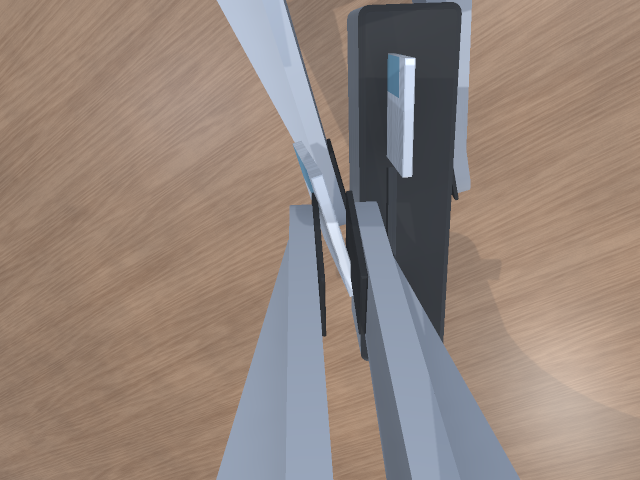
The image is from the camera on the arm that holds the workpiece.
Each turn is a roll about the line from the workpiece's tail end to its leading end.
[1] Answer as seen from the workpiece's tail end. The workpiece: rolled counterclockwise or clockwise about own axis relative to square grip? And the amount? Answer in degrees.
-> counterclockwise, 15 degrees
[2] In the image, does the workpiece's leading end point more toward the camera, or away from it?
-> away
